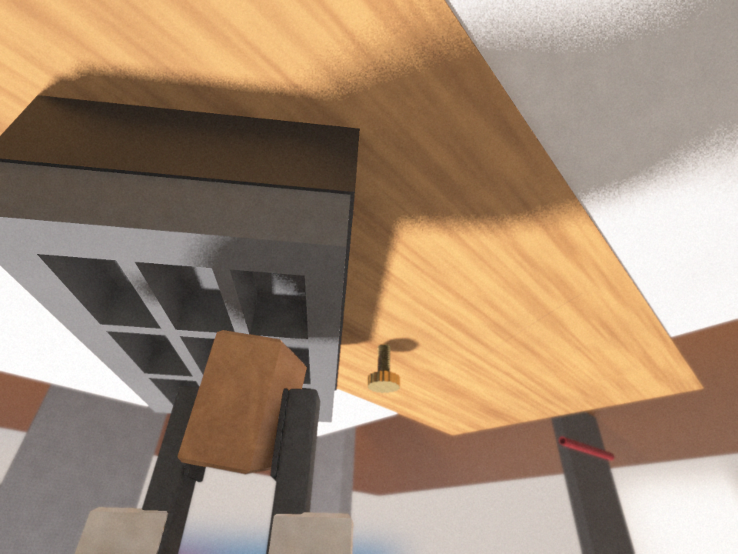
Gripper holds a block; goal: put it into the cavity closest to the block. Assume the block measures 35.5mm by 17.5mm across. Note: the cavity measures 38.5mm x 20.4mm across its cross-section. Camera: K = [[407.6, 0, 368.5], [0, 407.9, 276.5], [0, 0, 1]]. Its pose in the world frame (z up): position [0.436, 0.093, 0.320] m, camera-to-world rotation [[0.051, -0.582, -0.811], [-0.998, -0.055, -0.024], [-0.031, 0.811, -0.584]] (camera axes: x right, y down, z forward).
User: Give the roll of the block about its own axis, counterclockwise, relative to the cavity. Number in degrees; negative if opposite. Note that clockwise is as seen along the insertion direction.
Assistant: 6

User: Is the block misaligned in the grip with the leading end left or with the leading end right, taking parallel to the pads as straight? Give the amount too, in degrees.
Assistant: Right, 8°

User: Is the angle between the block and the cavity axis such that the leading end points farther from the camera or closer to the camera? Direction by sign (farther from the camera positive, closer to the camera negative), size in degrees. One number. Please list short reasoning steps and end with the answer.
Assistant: If it were straight, the block would be seen about 65° from end-on
It's seen about 81° from end-on
Its back end leans 81 - 65 = 16° farther from the camera, so its leading end points closer to the camera
Answer: -16

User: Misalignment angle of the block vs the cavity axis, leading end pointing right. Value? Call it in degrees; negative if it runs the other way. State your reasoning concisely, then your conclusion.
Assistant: Leading end at (268, 348)
30 mm back along its center line: (239, 457)
If it were straight, that would be at (247, 456)
The difference has a component of 7.8 px left
At about 3.91 px/mm, that's 7.8 / 3.91 = 2.0 mm
Its back end leans asin(2.0 / 30) = 4° that way, so its leading end points right
Answer: 4

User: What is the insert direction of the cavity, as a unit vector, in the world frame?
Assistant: [0.00, 0.00, -1.00]

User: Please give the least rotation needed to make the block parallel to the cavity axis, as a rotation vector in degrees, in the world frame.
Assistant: [7, 14, 0]

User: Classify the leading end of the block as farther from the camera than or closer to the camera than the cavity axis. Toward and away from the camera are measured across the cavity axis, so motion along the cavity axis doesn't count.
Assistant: Farther

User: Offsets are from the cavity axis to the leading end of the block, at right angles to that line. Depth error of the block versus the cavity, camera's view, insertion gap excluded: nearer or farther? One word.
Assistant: farther

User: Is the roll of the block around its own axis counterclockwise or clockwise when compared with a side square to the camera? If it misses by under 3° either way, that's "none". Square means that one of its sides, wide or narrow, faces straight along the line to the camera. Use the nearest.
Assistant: Counterclockwise

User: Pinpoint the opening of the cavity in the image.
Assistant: (273, 308)

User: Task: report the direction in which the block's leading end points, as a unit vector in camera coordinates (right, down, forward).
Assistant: [0.17, -0.91, 0.37]

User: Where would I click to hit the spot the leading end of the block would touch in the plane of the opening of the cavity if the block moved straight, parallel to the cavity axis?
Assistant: (275, 312)

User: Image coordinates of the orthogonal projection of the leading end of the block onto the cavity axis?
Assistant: (266, 345)

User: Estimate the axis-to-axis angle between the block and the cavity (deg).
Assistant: 15°
